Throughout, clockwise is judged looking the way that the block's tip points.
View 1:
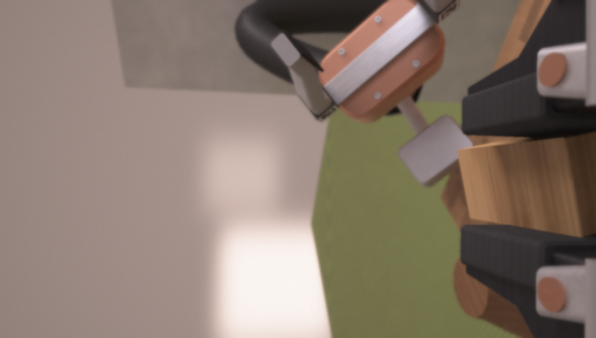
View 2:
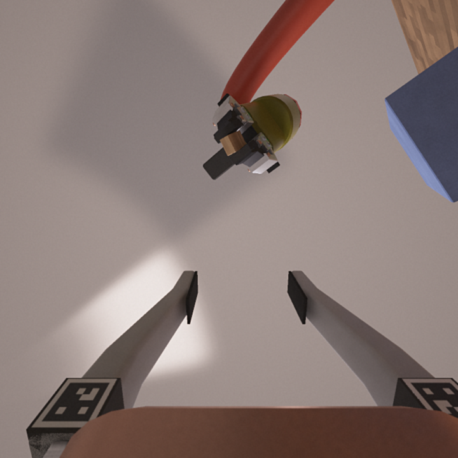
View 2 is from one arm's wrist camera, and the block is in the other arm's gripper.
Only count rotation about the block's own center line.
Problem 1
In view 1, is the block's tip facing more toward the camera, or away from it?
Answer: away
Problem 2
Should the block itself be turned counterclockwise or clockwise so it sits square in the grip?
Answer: clockwise
